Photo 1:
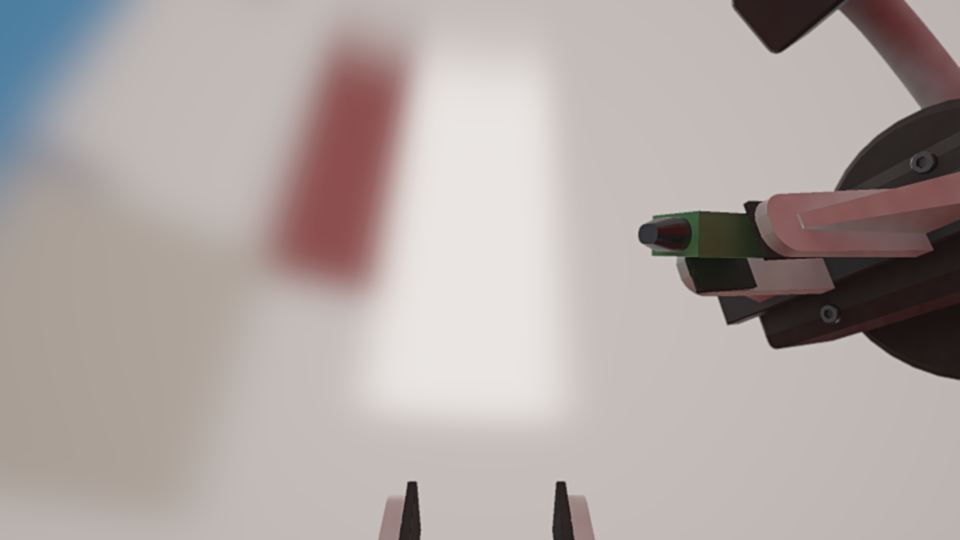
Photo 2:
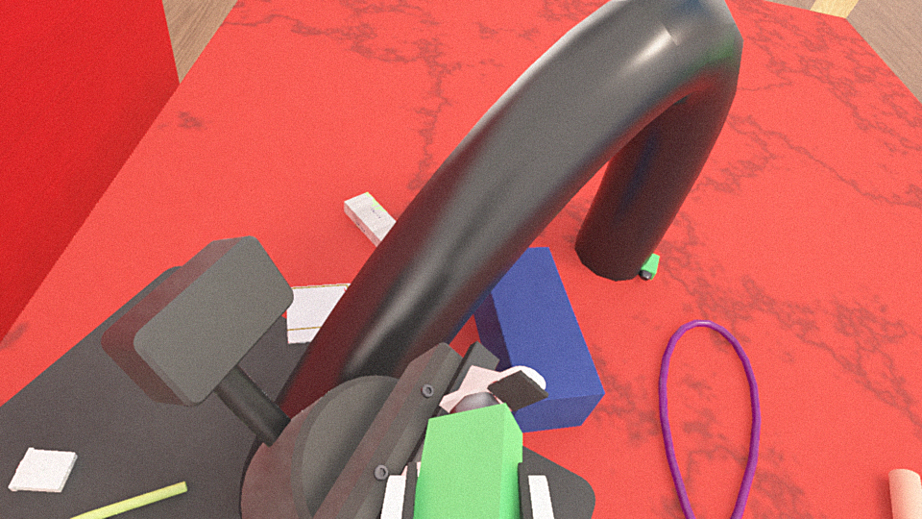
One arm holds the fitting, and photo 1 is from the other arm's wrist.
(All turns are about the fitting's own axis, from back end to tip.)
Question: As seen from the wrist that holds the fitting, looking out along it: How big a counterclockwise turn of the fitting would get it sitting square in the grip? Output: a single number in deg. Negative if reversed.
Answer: -23.2
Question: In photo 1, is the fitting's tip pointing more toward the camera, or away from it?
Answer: Toward
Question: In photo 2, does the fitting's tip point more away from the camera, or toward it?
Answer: Away
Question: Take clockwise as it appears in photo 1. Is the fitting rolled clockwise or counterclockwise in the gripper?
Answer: Clockwise
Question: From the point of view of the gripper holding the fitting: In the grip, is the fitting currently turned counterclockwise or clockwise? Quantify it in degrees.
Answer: Counterclockwise, 23.2°
